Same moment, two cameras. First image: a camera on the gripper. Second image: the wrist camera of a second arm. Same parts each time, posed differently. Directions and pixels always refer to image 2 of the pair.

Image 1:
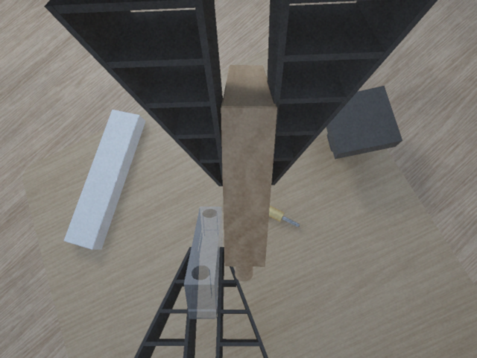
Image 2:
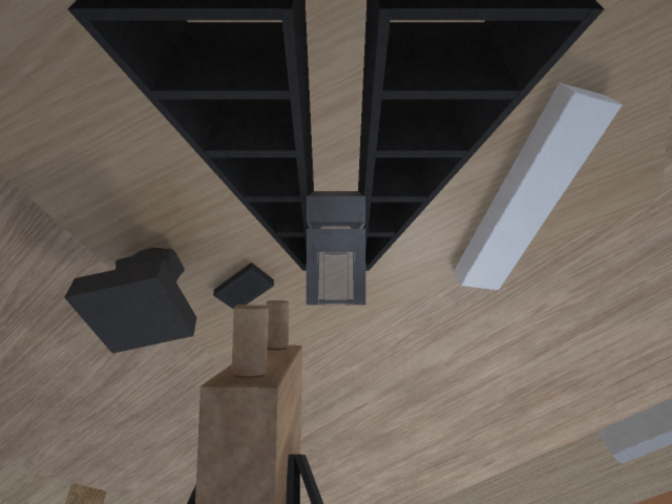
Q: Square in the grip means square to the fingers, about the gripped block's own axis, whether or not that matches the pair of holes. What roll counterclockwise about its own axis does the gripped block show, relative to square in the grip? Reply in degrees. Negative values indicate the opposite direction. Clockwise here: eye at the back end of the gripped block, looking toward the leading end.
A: 0
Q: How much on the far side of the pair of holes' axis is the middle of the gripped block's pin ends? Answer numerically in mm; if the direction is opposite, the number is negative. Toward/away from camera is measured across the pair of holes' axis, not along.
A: -0.2
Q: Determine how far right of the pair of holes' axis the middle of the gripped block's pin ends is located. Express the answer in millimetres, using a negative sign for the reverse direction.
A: -18.2
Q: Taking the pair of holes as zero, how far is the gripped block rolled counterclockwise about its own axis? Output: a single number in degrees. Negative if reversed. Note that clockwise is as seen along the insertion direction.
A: 0
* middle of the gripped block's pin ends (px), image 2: [266, 302]
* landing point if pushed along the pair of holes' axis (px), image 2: [266, 301]
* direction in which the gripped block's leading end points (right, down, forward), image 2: [0.01, -1.00, 0.09]
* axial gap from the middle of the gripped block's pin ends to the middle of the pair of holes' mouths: 0.2 mm

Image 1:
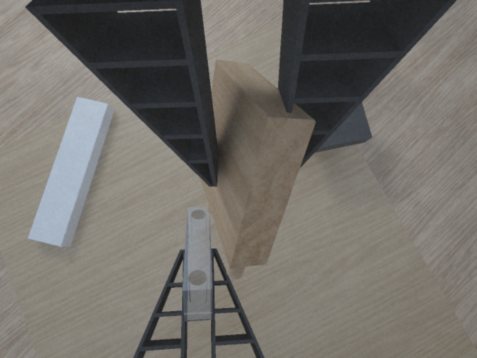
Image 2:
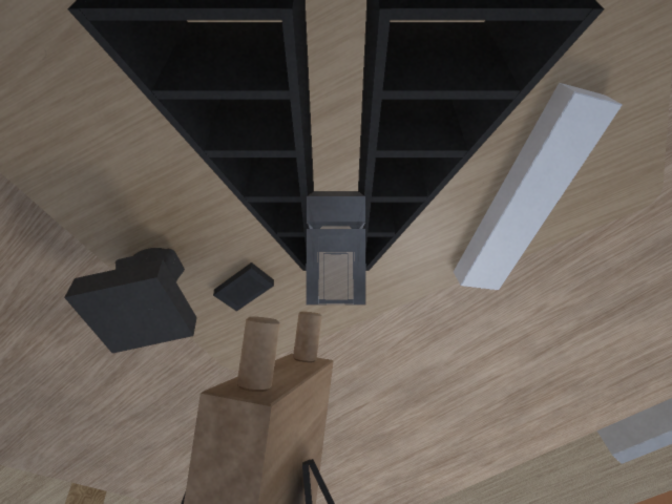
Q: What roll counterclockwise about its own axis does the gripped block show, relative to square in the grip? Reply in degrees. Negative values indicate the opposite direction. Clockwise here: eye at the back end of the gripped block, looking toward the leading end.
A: 17
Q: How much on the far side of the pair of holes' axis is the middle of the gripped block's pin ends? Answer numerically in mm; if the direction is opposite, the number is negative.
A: -0.7
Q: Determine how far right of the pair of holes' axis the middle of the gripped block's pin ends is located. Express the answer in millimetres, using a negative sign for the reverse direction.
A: -11.8
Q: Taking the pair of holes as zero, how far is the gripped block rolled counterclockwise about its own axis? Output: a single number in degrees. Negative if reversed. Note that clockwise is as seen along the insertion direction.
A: 11
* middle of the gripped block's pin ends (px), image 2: [291, 315]
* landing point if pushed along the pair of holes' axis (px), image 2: [291, 301]
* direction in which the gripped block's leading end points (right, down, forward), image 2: [0.12, -0.99, 0.09]
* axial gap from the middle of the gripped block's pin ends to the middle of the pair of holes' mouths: 3.4 mm

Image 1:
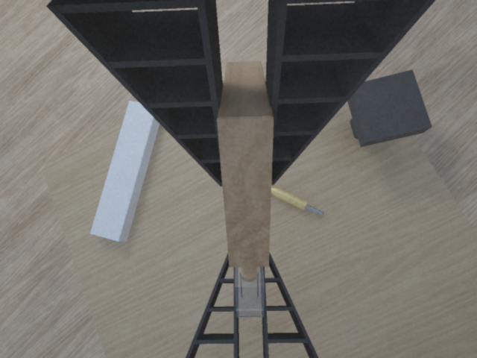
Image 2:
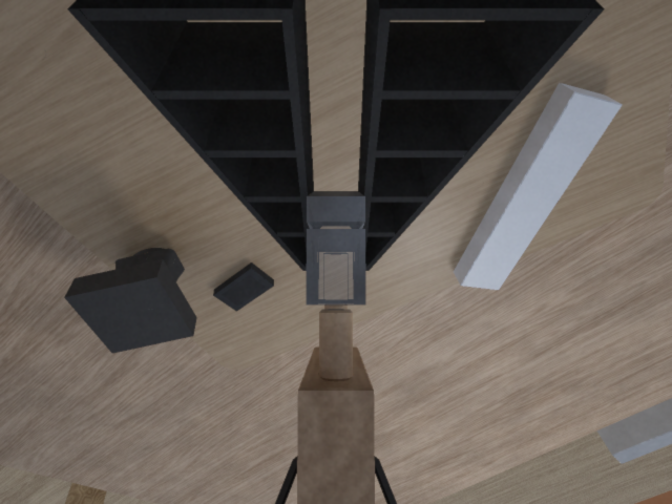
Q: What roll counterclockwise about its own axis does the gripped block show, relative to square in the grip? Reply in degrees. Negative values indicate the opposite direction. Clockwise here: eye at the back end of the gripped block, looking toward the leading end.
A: 0
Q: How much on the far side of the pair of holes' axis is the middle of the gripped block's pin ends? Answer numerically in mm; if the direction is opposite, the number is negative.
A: 0.0
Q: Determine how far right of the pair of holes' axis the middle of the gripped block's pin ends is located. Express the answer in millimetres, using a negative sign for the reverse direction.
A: 0.0
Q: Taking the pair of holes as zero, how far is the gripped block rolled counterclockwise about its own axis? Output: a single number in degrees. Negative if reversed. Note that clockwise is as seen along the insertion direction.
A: 0
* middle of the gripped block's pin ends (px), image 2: [336, 305]
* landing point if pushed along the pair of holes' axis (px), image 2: [336, 301]
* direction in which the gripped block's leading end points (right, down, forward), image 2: [0.00, -1.00, 0.09]
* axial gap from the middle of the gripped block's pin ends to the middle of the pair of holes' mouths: 1.1 mm

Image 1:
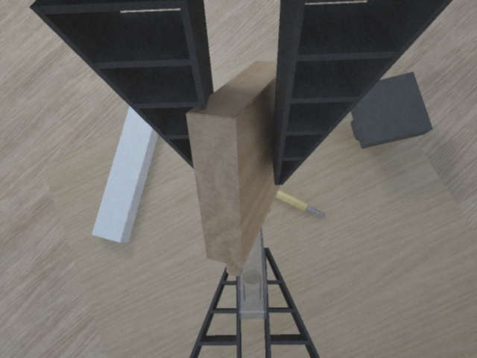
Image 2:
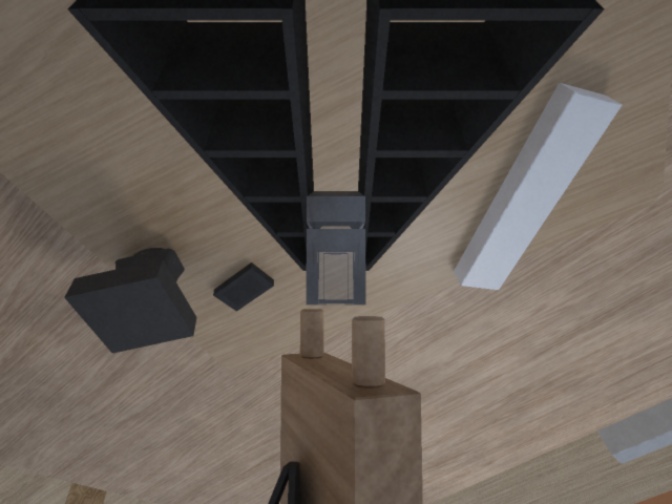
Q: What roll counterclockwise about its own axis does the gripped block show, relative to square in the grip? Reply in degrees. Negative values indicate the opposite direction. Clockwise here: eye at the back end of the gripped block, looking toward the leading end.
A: -21
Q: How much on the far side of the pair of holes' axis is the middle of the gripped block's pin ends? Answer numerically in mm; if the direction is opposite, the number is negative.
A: -0.1
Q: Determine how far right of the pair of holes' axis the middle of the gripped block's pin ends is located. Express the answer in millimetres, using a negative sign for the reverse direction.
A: -0.1
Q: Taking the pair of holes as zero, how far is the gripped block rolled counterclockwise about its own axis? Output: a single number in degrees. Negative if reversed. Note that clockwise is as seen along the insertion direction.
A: -21
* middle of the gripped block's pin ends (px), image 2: [335, 312]
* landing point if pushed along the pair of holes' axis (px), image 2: [335, 301]
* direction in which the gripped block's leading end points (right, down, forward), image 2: [0.00, -1.00, 0.09]
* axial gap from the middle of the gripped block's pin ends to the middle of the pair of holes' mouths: 2.8 mm
